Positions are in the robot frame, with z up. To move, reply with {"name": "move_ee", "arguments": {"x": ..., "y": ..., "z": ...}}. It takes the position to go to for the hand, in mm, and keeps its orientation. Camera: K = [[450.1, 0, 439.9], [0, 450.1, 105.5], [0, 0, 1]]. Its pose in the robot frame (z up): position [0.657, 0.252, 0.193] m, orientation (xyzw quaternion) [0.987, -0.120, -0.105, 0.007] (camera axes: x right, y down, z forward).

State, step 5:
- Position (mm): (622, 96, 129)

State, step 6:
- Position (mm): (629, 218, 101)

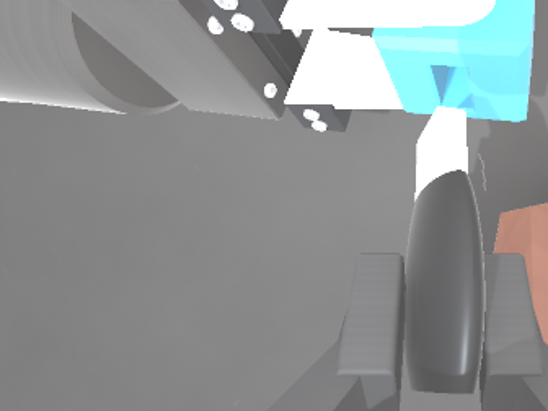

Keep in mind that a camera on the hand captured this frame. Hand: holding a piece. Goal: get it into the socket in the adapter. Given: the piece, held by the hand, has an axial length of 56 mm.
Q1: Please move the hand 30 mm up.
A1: {"name": "move_ee", "arguments": {"x": 629, "y": 218, "z": 131}}
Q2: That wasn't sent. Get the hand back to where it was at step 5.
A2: {"name": "move_ee", "arguments": {"x": 622, "y": 96, "z": 129}}
